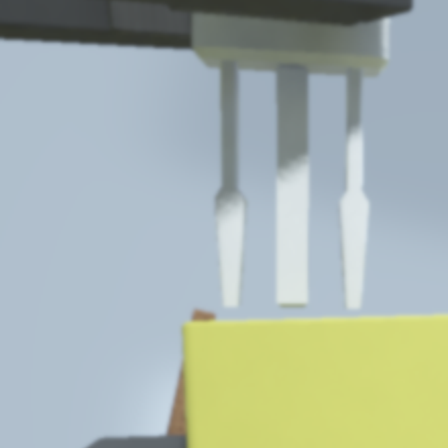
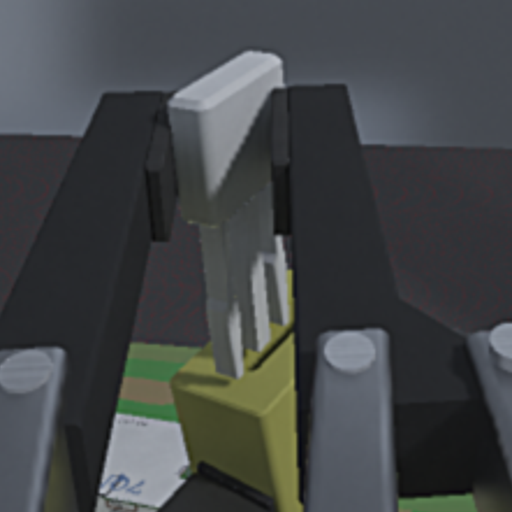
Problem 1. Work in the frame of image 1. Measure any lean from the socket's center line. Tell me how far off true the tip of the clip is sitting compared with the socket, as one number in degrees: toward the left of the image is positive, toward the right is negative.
2°
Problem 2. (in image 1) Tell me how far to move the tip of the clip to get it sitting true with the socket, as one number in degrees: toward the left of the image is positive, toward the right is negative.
-2°
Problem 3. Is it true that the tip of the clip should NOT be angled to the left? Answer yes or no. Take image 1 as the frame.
yes
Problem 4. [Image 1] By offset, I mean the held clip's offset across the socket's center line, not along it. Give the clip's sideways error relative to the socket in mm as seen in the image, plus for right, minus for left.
-5 mm
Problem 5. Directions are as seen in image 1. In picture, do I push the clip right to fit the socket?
Yes
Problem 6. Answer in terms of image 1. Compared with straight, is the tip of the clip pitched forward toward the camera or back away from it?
The tip is pitched back away from the camera.
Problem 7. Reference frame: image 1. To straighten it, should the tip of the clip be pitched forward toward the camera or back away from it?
The tip should be pitched forward toward the camera.
